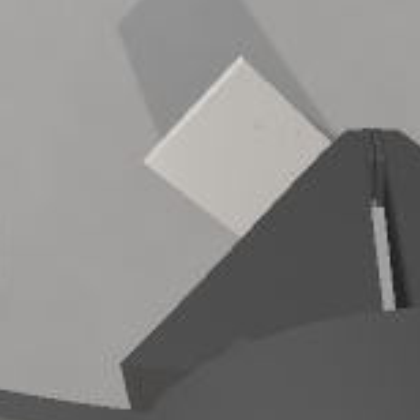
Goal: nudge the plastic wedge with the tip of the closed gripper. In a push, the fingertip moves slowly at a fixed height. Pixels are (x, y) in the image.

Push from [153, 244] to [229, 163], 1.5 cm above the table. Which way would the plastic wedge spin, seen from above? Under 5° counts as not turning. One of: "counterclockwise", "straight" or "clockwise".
straight
